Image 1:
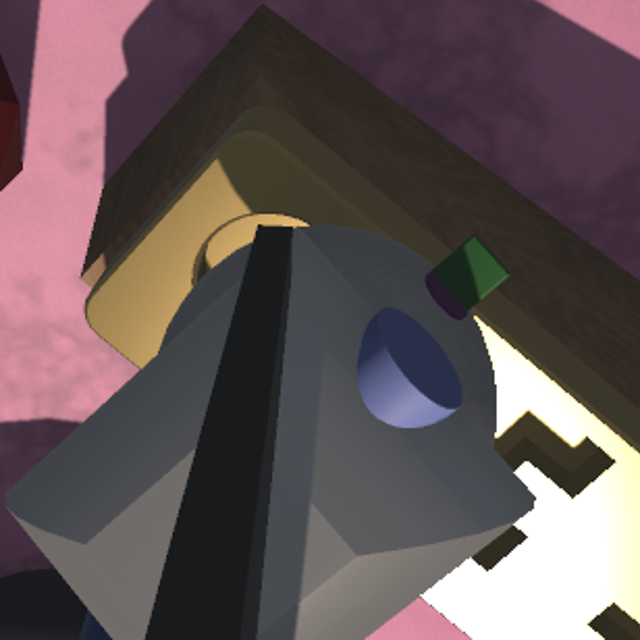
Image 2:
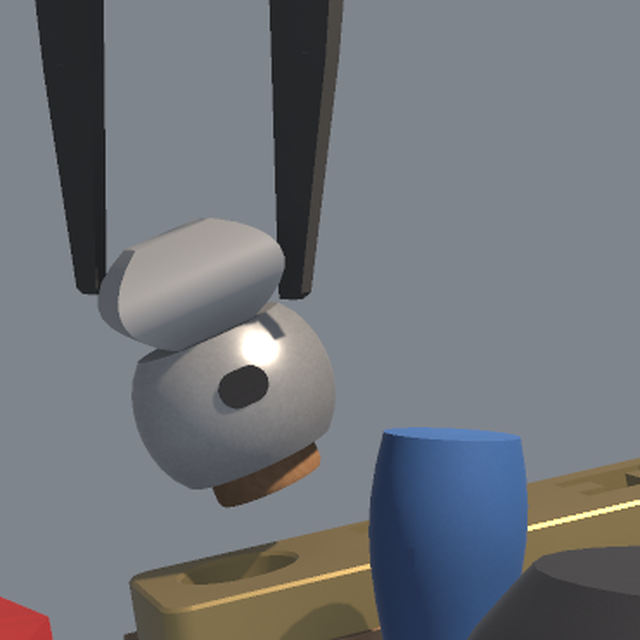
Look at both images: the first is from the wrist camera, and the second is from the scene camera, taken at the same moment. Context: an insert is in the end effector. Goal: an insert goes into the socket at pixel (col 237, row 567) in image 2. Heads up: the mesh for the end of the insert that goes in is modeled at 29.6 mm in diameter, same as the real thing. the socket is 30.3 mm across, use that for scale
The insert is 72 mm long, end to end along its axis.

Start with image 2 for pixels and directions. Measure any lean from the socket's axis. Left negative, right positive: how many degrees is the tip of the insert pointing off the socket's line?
13°
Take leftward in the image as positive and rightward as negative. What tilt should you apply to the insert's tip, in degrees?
13°
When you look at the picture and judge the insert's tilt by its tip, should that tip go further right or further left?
The tip should go further left.
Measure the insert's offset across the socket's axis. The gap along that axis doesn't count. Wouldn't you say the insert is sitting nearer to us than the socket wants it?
No
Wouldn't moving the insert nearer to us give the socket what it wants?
Yes
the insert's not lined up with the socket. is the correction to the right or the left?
to the left
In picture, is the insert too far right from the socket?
Yes
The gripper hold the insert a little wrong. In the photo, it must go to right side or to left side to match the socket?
Left side
